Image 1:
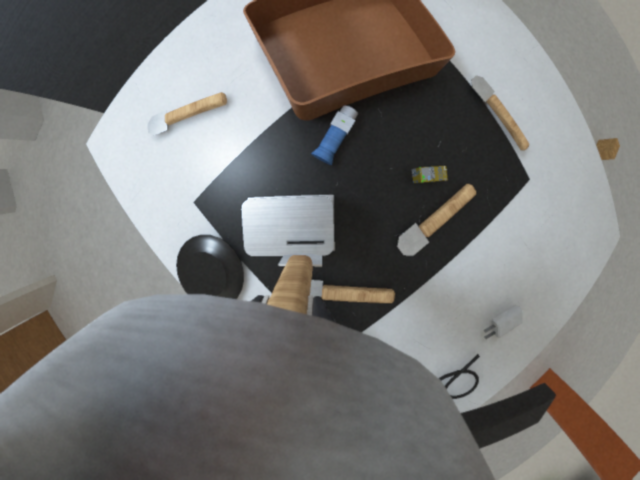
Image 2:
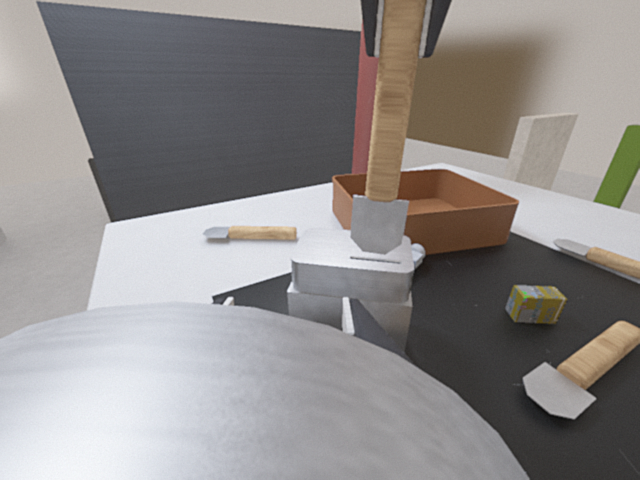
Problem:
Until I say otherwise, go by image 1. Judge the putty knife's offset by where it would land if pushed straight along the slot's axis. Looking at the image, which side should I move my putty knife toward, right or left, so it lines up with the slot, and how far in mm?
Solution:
Right, 1.0 mm
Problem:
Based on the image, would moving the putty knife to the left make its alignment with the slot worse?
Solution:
Yes
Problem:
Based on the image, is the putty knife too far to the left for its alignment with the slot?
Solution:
Yes
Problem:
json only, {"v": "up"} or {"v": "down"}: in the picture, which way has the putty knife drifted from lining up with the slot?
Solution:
{"v": "down"}
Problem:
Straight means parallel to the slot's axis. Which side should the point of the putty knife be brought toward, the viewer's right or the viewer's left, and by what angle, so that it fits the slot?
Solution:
The viewer's right, 2°
